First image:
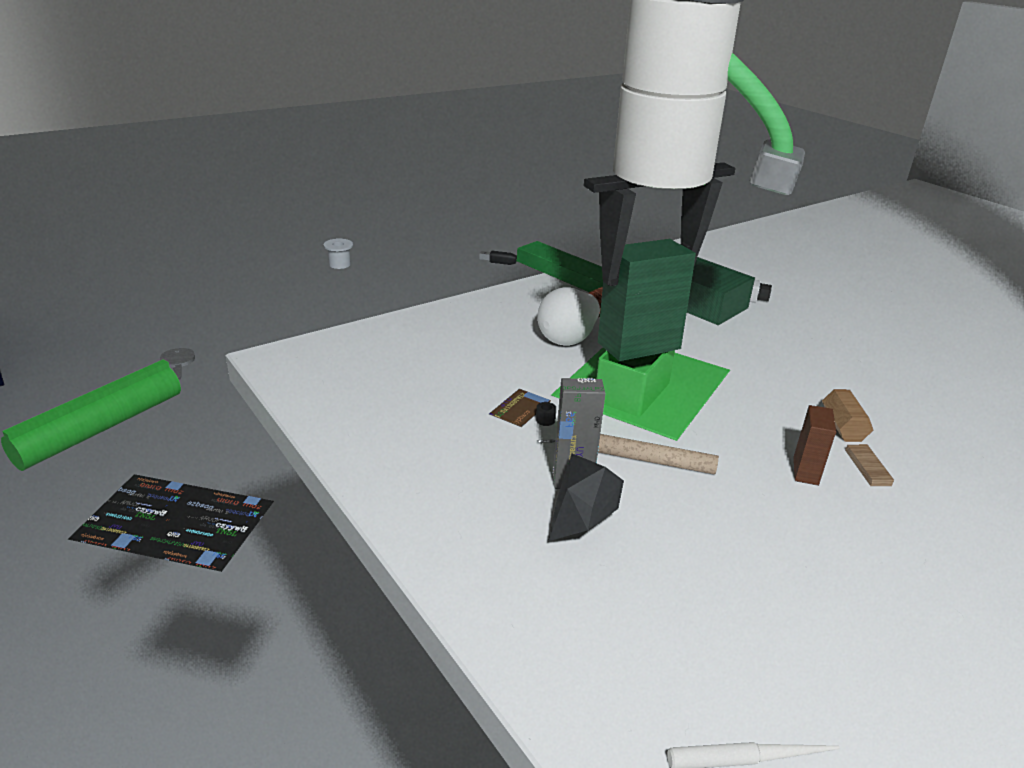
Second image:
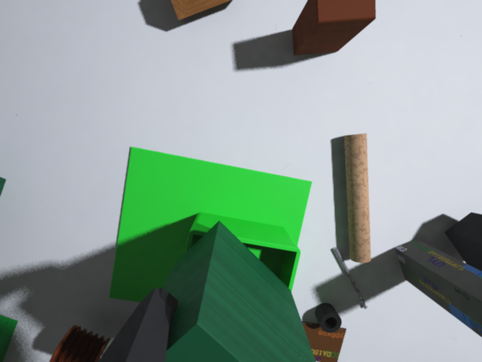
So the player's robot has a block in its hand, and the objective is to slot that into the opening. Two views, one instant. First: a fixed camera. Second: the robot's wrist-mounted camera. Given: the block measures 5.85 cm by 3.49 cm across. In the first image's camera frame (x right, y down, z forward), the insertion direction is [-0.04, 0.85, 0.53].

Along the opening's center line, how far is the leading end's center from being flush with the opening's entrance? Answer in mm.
1.9 mm

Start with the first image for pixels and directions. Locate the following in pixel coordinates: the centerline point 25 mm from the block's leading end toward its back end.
(642, 318)

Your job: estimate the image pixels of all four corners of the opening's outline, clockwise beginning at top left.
(601, 358), (633, 329), (673, 341), (644, 372)

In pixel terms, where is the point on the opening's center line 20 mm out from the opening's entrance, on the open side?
(641, 328)

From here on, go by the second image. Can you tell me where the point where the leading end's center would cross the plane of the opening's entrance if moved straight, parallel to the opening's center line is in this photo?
(233, 274)

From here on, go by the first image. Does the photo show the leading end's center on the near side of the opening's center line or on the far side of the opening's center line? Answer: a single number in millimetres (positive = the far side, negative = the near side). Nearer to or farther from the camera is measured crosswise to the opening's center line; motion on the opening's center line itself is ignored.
3.4

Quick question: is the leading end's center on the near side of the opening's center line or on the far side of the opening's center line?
Far side

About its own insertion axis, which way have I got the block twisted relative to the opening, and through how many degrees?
Clockwise, through 35 degrees.

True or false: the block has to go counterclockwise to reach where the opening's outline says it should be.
True.

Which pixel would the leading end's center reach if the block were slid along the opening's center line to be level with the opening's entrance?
(638, 347)

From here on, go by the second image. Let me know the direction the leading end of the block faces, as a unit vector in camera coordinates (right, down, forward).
[-0.01, -0.16, 0.99]

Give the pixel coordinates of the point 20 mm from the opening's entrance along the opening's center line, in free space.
(241, 292)

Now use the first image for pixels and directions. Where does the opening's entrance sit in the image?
(638, 349)

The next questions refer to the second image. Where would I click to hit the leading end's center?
(233, 276)

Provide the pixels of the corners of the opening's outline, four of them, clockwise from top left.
(192, 234), (296, 251), (283, 310), (181, 295)

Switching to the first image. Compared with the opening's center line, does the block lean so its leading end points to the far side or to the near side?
Near side

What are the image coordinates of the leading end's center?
(639, 345)

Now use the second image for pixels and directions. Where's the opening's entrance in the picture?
(239, 273)

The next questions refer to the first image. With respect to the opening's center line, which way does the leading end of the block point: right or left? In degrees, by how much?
1° right

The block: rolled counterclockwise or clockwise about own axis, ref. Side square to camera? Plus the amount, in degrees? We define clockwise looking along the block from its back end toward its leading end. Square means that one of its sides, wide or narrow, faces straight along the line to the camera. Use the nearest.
35° counterclockwise

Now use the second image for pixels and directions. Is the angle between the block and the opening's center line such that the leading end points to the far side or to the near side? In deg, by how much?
1° to the near side

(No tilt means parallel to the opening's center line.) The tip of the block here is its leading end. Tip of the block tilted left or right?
Right

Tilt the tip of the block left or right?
Left
